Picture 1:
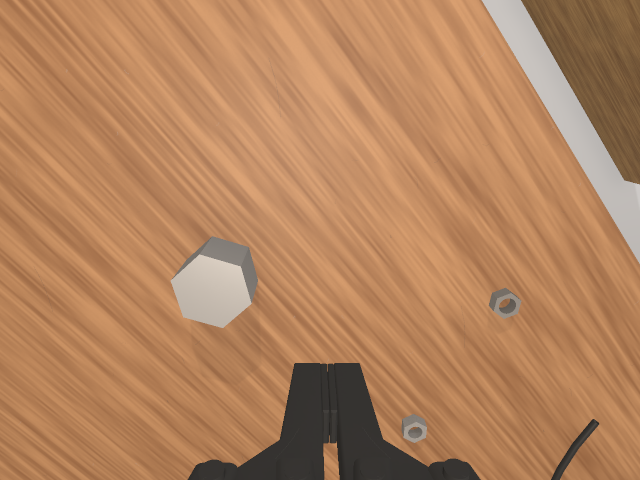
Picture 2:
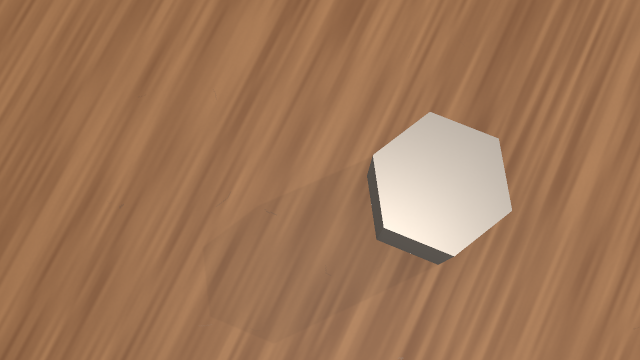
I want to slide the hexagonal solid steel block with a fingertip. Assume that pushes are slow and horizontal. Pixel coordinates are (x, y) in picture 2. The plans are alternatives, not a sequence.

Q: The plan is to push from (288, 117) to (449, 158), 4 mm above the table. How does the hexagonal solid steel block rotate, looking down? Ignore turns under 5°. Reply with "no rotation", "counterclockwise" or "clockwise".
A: clockwise

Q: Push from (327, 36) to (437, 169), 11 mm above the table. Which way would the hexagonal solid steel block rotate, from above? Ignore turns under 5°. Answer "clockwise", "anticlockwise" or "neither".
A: clockwise

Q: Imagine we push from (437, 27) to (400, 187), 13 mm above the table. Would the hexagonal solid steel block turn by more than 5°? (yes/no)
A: yes
